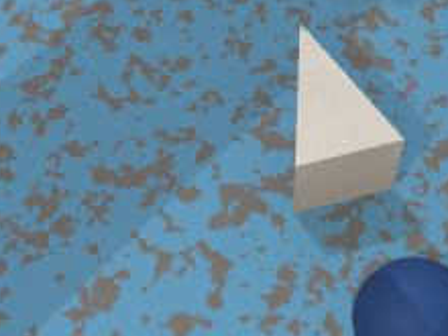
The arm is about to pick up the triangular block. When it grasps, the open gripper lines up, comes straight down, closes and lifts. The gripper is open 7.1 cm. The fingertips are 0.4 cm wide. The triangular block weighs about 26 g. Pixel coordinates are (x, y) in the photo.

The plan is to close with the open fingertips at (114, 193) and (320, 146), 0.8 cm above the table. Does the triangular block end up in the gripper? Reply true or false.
false
